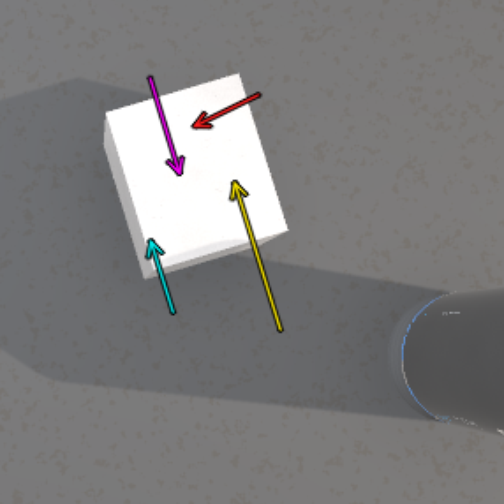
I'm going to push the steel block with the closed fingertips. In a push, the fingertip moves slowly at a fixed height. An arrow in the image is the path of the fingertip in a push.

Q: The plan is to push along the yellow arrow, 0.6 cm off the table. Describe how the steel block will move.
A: It slides, and turns counterclockwise by about 35° (seen from above).
